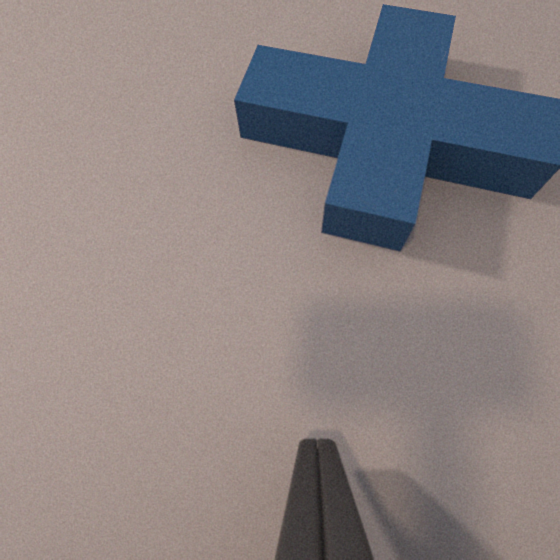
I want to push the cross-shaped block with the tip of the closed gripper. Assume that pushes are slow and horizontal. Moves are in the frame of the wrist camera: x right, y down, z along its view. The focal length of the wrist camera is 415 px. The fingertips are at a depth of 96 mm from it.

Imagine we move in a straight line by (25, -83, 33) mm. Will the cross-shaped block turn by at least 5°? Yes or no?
No
